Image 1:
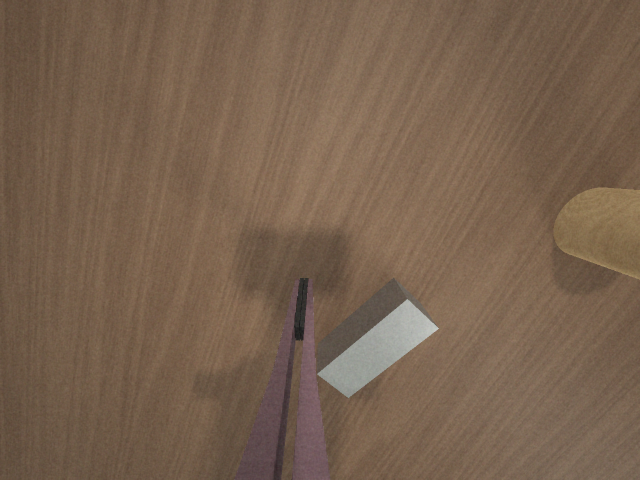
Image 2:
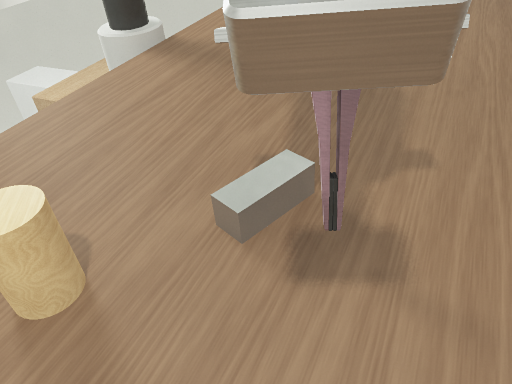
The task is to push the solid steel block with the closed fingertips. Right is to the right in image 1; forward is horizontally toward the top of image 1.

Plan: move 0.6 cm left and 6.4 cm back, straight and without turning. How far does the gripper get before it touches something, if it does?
All the way

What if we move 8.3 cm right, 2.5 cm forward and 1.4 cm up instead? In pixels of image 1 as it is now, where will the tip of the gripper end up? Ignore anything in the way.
(488, 249)

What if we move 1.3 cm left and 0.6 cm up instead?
(277, 289)

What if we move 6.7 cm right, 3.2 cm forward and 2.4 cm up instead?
(466, 240)

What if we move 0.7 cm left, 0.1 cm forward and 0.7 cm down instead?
(293, 275)

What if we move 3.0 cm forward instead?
(303, 230)

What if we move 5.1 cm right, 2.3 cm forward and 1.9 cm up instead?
(419, 257)
